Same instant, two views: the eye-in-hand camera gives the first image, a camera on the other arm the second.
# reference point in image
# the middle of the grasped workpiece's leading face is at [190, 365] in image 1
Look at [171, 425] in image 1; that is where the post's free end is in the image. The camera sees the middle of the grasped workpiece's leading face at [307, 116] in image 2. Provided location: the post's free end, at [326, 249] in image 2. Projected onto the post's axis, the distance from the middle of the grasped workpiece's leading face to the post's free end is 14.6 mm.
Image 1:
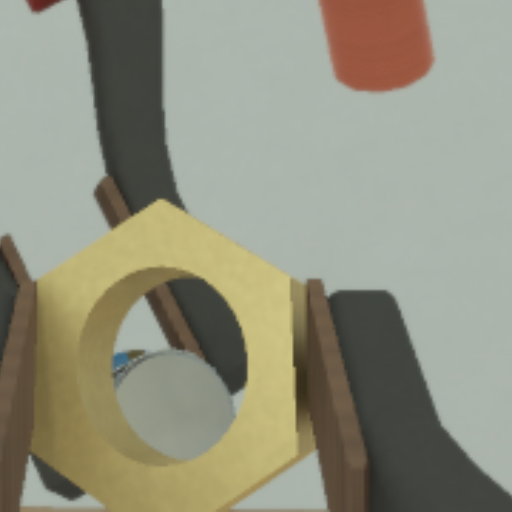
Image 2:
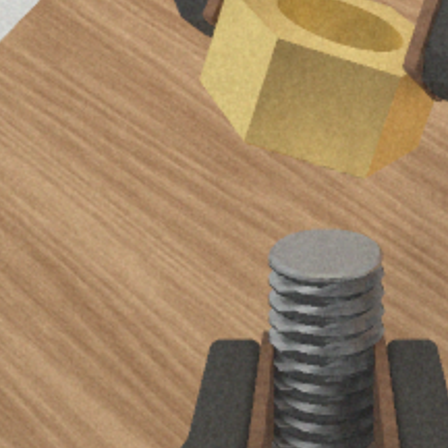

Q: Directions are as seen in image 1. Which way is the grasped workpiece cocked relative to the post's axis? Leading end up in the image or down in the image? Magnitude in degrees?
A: 1 deg up
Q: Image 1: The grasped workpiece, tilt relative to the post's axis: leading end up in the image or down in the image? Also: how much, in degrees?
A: 1 deg up
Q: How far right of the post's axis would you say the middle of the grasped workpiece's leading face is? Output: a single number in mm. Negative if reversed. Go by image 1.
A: -0.2
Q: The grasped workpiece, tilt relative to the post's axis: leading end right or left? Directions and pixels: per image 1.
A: right
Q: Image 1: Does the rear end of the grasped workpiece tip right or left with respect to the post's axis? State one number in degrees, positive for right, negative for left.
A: -20
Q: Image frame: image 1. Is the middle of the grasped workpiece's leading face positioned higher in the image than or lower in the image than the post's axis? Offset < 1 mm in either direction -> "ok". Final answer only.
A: higher
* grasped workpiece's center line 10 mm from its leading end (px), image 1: [161, 363]
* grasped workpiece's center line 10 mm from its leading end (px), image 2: [339, 22]
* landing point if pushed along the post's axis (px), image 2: [307, 264]
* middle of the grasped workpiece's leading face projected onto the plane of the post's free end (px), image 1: [168, 373]
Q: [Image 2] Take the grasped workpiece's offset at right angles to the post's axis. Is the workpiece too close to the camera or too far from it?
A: Too close
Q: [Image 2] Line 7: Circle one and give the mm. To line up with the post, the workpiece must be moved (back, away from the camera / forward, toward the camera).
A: Back, away from the camera, 3.5 mm
